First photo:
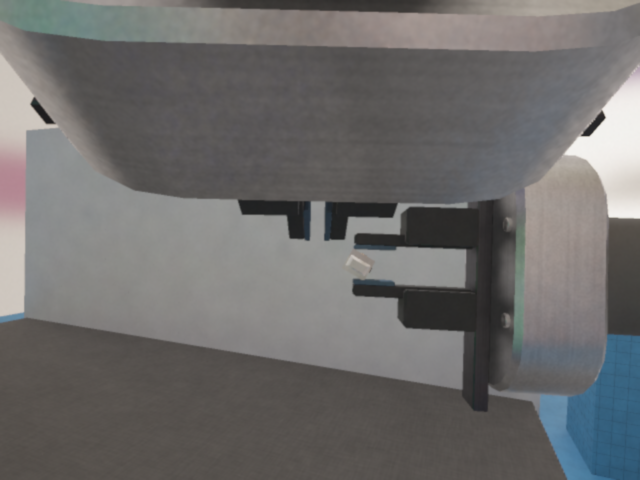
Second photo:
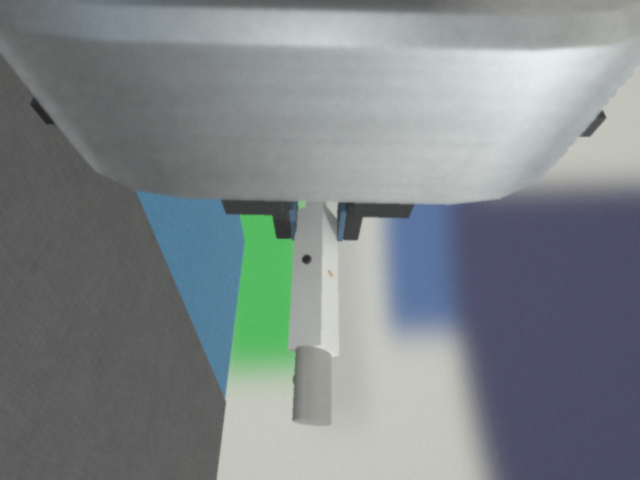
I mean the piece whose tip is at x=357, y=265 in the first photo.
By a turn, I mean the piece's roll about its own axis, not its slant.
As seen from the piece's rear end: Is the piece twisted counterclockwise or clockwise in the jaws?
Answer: counterclockwise

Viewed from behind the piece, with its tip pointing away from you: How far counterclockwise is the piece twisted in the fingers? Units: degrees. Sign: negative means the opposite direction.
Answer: +28.0

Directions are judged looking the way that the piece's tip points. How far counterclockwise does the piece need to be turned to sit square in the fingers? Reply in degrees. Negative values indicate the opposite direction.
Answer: -28.0
